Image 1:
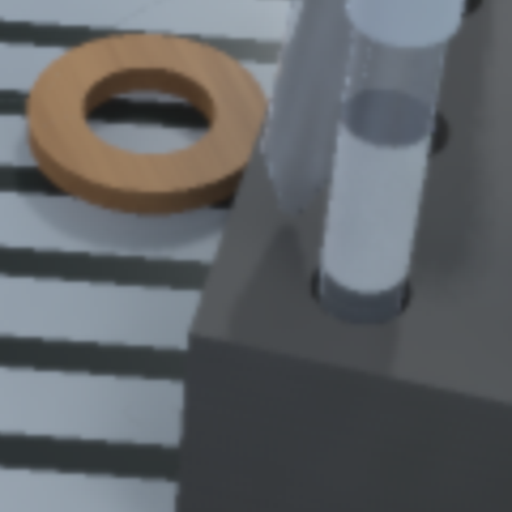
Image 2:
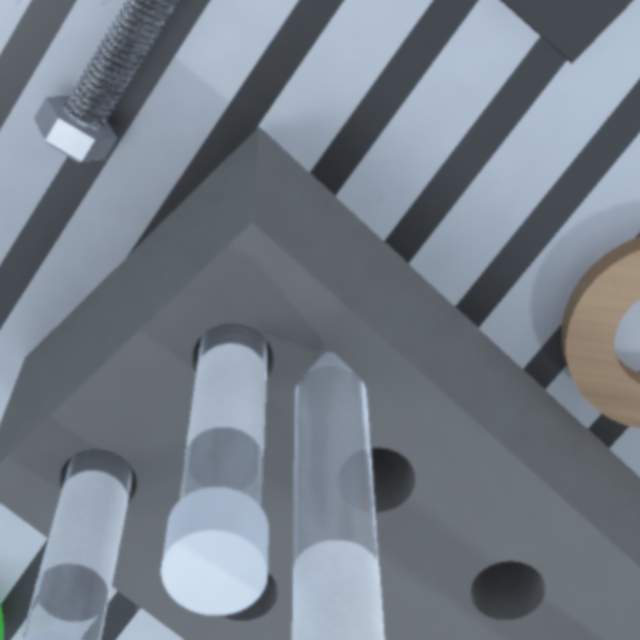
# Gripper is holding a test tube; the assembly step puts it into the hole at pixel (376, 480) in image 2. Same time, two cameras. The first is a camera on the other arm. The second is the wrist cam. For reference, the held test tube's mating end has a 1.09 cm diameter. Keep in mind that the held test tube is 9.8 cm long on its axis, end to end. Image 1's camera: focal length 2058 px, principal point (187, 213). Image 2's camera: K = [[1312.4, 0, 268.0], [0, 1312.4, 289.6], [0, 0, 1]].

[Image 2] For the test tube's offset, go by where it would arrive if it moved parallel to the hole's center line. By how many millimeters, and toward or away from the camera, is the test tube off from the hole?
24.9 mm toward the camera.
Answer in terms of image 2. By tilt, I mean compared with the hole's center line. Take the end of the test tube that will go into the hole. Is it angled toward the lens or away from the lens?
Toward the lens
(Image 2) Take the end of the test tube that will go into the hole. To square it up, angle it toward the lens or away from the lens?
Away from the lens
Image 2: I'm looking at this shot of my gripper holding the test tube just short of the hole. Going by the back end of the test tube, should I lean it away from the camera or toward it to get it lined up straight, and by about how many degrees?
Toward the camera, 5°
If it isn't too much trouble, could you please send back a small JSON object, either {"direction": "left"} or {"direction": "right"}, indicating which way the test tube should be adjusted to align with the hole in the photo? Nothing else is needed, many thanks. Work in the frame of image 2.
{"direction": "right"}
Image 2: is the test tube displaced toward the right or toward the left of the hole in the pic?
toward the left
